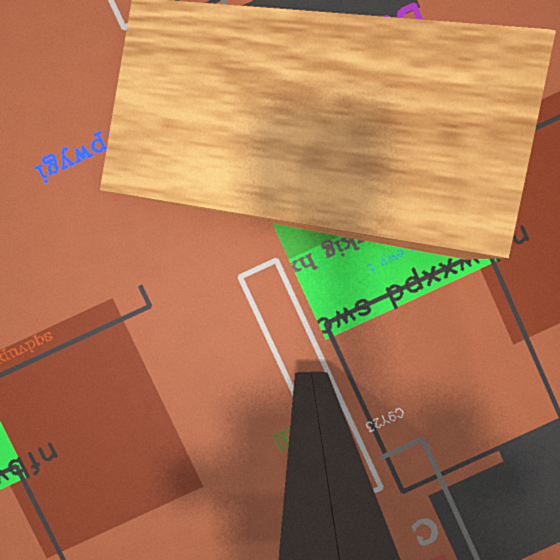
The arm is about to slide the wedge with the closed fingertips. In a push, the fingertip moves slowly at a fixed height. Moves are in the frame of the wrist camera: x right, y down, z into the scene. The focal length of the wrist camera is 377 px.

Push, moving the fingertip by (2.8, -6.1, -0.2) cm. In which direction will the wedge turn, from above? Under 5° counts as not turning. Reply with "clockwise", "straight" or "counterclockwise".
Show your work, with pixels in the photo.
The push goes from (310, 383) to (405, 179).
In the photo, it goes mostly up.
The center of mass is at (354, 134).
The push's line passes right of the center of mass.
Pushing up, right of the center of mass, turns it counterclockwise.
Answer: counterclockwise

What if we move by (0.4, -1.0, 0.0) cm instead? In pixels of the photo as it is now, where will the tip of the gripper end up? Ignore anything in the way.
(323, 351)

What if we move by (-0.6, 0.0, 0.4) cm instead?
(289, 379)

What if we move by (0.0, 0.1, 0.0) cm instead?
(310, 387)

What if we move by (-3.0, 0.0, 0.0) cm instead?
(209, 383)
